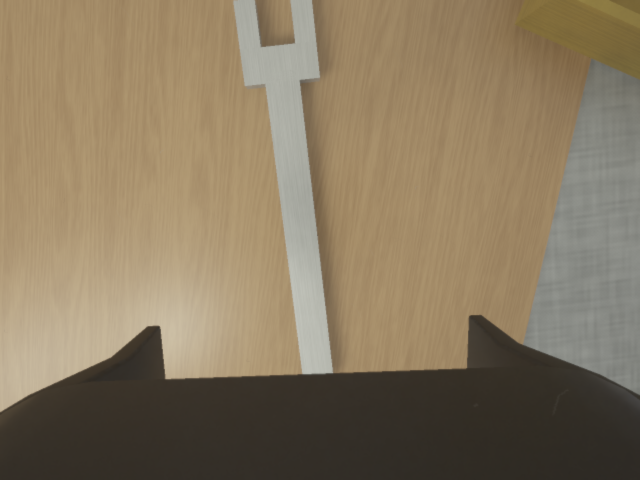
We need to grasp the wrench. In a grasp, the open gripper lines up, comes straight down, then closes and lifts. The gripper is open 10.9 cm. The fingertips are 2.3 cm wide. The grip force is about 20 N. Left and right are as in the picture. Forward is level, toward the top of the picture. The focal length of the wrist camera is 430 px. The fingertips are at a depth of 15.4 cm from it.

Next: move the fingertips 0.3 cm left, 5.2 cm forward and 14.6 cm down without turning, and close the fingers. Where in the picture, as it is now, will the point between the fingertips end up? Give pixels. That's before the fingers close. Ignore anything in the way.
(308, 183)

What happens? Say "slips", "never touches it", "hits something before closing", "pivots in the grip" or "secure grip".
secure grip

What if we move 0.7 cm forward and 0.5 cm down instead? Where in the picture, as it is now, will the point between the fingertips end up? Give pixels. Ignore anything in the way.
(315, 326)

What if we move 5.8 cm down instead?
(314, 299)

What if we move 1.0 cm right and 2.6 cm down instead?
(340, 322)
